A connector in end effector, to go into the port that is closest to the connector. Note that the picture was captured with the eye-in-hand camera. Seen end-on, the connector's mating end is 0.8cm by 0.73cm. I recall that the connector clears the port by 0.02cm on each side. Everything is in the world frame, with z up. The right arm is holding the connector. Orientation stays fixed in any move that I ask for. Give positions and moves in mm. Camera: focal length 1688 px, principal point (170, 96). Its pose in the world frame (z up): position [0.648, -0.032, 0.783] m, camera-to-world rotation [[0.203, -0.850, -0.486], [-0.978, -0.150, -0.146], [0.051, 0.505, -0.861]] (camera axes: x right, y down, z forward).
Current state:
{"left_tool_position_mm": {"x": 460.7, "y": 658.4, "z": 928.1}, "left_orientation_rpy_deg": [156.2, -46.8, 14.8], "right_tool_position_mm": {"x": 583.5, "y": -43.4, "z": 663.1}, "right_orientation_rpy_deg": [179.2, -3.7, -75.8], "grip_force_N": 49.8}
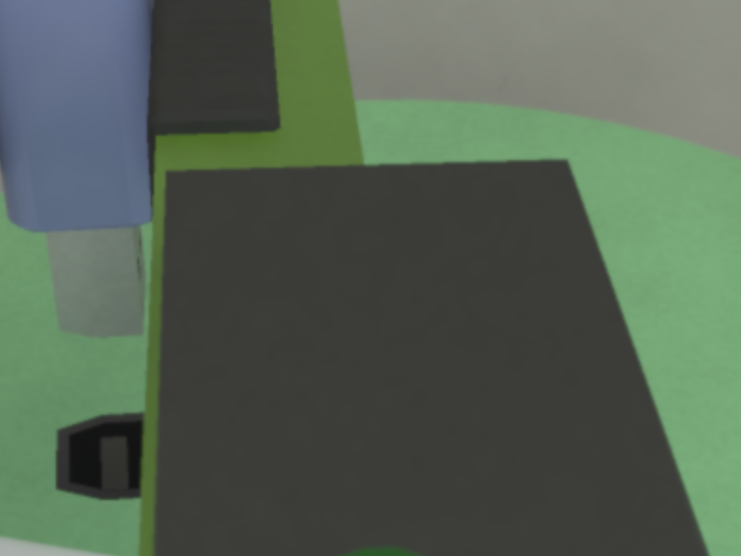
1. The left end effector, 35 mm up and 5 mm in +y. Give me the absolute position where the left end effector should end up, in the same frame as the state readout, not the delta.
{"x": 460.7, "y": 663.4, "z": 963.1}
